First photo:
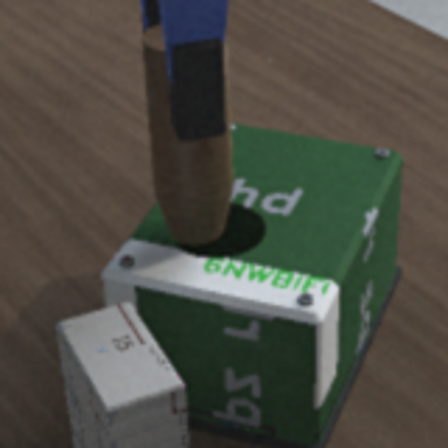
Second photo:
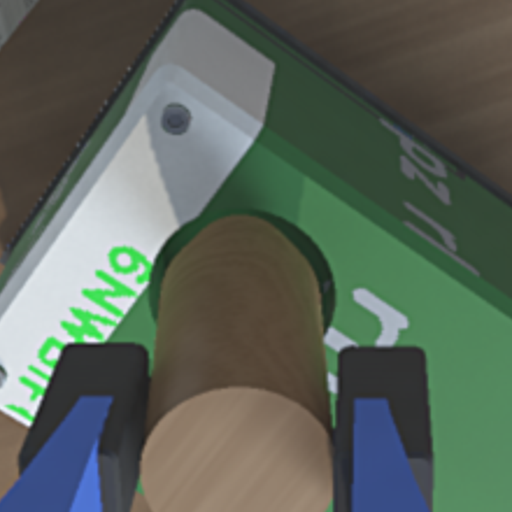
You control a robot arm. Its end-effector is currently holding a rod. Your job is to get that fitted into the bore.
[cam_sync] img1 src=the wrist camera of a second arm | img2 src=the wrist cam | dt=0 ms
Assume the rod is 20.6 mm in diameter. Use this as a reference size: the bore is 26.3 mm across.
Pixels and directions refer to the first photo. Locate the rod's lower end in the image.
x=196, y=230

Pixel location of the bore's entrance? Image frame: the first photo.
x=216, y=229

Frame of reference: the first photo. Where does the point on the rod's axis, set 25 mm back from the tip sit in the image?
x=191, y=145

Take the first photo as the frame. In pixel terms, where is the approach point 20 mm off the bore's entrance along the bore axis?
x=214, y=164

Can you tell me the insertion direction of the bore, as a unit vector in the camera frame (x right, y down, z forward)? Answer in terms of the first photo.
[0.01, 0.85, 0.53]

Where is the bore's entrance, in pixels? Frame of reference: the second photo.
x=241, y=295

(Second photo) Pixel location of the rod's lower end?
x=240, y=262

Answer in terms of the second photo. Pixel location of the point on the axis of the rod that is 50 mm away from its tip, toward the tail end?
x=239, y=450

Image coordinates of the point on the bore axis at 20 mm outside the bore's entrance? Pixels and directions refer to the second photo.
x=230, y=362

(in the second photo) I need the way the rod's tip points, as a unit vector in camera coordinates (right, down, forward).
[-0.07, -0.47, 0.88]

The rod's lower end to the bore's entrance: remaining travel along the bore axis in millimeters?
0.7 mm

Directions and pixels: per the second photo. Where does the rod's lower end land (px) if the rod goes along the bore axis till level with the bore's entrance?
x=240, y=260

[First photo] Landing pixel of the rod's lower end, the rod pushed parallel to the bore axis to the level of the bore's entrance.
x=196, y=232

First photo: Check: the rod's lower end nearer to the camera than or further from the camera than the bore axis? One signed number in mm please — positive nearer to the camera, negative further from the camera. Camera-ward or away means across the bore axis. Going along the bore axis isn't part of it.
1.2

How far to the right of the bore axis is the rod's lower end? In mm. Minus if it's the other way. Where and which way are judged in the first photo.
-5.3

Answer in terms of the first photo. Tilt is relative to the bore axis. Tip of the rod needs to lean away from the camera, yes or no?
Yes

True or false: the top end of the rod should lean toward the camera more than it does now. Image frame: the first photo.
True

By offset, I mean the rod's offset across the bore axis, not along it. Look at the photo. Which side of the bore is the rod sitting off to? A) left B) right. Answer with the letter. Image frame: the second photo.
A

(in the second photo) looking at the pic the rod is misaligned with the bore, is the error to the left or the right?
to the left
